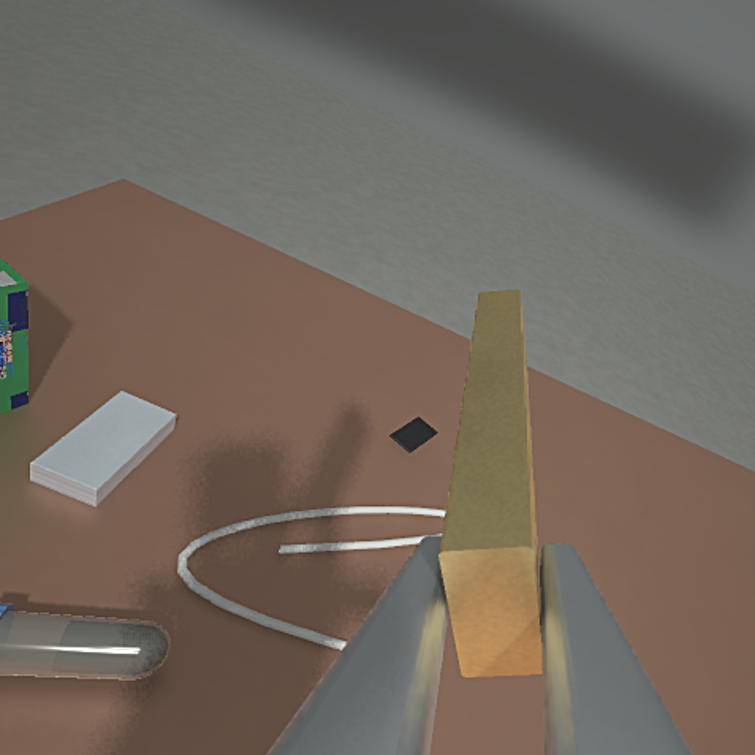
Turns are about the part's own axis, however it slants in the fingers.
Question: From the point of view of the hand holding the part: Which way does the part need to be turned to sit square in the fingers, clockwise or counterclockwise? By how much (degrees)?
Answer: Clockwise, 8°
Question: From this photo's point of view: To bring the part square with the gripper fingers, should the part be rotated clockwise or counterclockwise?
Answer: Clockwise
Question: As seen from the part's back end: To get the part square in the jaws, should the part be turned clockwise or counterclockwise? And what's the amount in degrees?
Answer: Clockwise, 8°
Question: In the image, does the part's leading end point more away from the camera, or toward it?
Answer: Away
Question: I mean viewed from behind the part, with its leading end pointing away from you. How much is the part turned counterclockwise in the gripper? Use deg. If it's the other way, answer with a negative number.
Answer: 8
